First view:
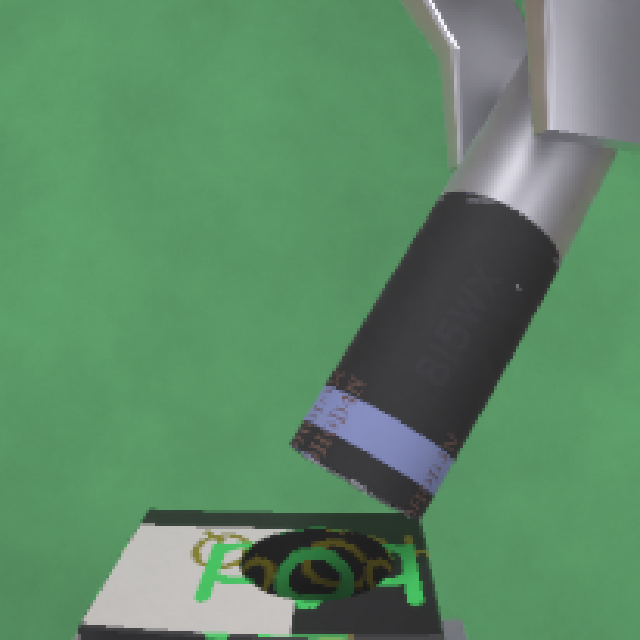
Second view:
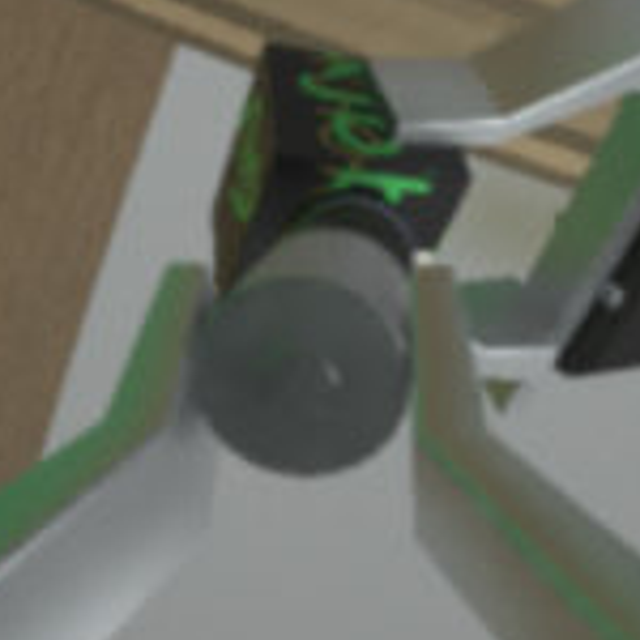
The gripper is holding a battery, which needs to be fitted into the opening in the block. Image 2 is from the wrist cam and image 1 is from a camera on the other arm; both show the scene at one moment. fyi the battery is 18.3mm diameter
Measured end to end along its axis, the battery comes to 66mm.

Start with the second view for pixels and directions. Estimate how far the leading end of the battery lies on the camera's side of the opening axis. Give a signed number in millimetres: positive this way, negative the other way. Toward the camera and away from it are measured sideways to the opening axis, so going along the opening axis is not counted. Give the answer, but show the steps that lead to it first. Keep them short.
The second view: leading end at (353, 255), opening at (343, 232)
The first view: leading end at (352, 485), opening at (316, 561)
Let g be the gap along the axis, d the offset away from the second view's camera, and s the offset to the right in the second view
s ≈ 0.8 mm
In the second view it looks 3.6 mm out along the axis: 0.7 g + 0.71 d = 3.6
In the first view it looks 9.1 mm out along the axis: 0.87 g - 0.18 d - 0.45 s = 9.1
Solving: g = 9.9 mm, d = -4.7 mm
Final answer: 4.7
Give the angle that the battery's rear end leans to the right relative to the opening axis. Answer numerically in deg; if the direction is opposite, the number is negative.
-6
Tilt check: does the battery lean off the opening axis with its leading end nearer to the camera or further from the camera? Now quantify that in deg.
further, 37°
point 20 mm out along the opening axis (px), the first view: (313, 408)
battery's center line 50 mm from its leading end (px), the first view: (538, 162)
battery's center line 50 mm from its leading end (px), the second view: (317, 337)
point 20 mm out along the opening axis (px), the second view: (361, 328)
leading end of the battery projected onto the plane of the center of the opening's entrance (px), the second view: (344, 210)
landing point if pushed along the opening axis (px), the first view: (352, 556)
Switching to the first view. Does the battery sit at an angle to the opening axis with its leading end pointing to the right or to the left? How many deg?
left, 31°
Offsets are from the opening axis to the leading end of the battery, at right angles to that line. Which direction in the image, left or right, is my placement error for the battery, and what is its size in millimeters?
Right, 4.6 mm
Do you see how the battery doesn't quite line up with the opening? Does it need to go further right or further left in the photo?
It needs to go further left.
